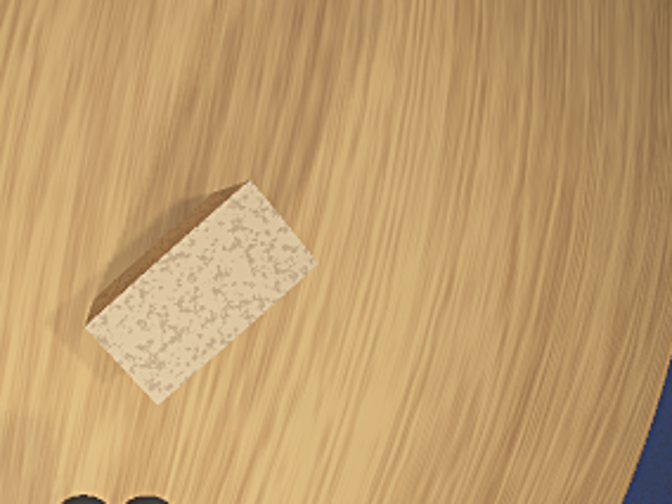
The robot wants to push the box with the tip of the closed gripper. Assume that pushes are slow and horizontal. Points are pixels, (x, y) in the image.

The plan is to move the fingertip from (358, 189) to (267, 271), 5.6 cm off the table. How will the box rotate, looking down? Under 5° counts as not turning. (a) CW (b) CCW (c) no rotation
a
